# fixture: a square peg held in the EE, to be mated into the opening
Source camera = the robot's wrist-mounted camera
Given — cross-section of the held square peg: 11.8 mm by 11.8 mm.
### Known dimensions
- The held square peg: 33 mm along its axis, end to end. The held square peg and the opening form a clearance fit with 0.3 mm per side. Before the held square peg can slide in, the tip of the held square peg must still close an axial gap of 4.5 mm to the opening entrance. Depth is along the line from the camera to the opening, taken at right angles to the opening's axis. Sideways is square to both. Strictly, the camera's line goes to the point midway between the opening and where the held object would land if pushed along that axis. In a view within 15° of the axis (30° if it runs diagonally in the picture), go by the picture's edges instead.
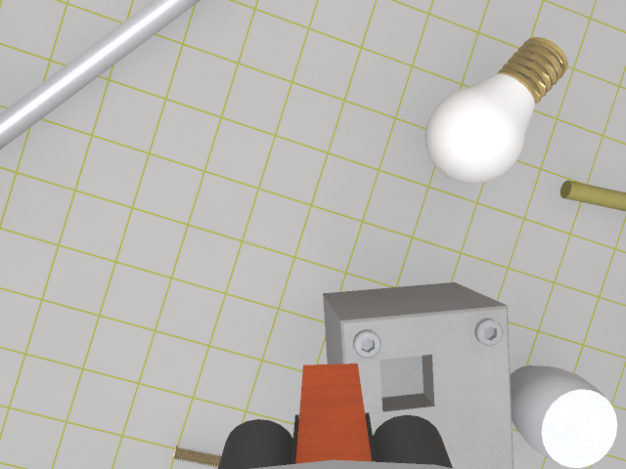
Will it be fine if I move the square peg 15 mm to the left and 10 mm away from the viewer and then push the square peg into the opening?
No. That move goes the wrong way. Swing the square peg's back end 10° to the right and 4° toward the viewer, pivoting on its tip. Move the square peg 15 mm to the right and 10 mm away from the viewer. Then push it straight in.
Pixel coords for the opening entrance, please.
(407, 383)
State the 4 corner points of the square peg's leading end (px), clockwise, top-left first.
(303, 365), (357, 363), (358, 412), (305, 414)
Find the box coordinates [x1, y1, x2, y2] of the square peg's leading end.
[303, 363, 358, 414]
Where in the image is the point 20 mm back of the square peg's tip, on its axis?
(333, 446)
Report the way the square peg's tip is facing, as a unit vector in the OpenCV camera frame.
[0.01, -0.21, 0.98]
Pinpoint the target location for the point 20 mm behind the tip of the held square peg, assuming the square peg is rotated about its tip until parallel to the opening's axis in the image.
(346, 430)
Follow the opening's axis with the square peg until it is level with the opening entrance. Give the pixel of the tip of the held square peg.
(328, 381)
